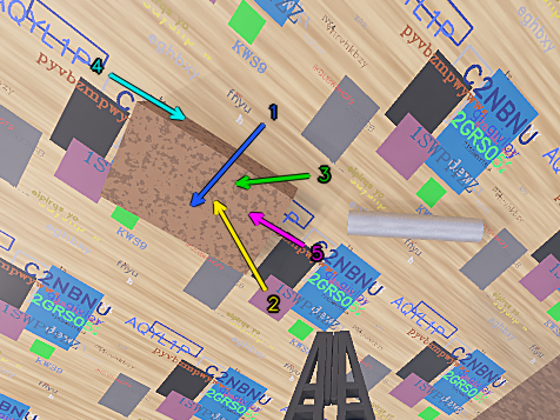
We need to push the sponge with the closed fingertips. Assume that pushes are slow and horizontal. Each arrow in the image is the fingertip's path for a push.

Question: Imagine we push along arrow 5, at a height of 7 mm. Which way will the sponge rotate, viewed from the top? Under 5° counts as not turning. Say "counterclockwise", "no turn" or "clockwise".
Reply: no turn
